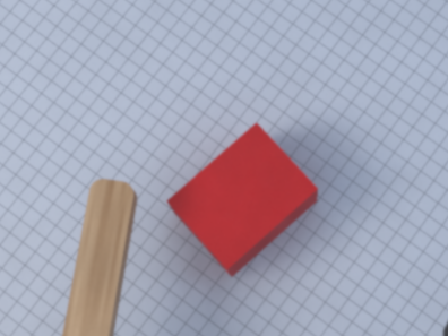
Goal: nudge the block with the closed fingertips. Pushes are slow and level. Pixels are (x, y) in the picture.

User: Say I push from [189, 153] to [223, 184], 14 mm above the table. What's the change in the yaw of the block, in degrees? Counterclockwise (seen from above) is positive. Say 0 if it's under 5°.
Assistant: 0
